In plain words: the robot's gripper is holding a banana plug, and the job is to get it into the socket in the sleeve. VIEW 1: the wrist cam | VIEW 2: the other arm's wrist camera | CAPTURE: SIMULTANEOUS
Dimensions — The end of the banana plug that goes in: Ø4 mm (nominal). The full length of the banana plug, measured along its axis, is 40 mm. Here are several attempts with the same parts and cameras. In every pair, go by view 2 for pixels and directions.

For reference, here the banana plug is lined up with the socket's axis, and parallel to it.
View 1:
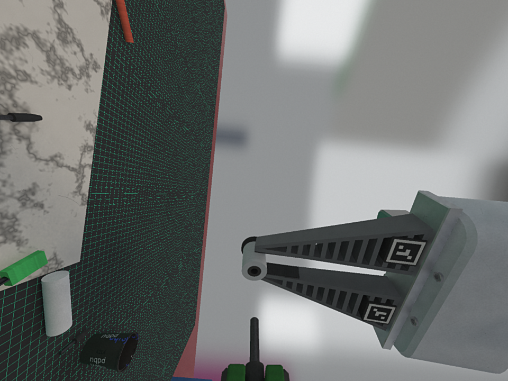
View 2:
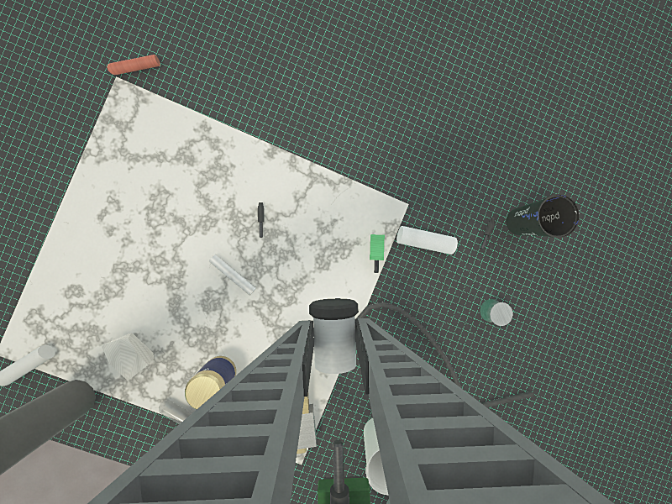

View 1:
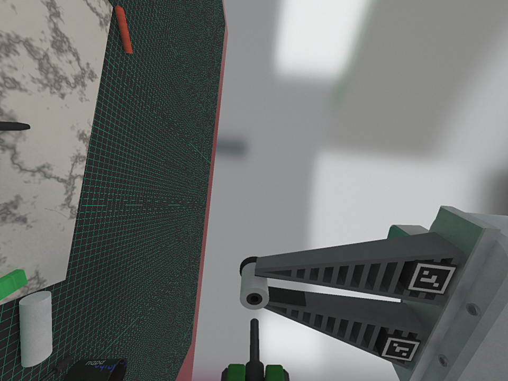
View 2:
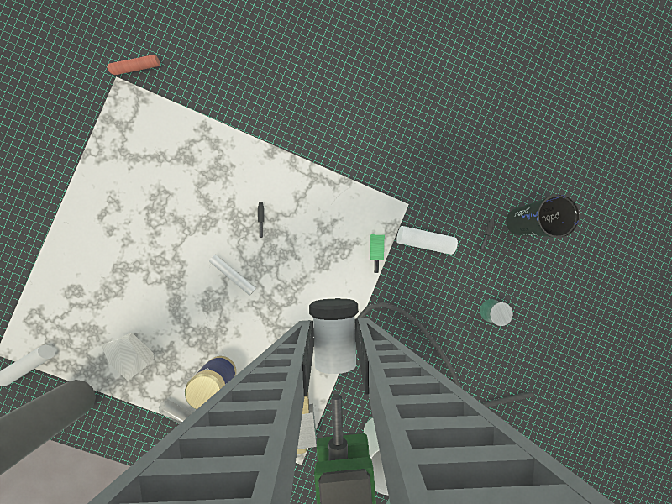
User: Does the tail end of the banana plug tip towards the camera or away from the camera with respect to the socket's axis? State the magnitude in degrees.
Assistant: 0 degrees

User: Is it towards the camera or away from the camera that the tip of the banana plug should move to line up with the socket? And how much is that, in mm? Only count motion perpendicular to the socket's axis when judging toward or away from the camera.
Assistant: 0.0 mm
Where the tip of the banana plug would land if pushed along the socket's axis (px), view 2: [335, 364]
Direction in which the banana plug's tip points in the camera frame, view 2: [-0.03, -1.00, 0.01]
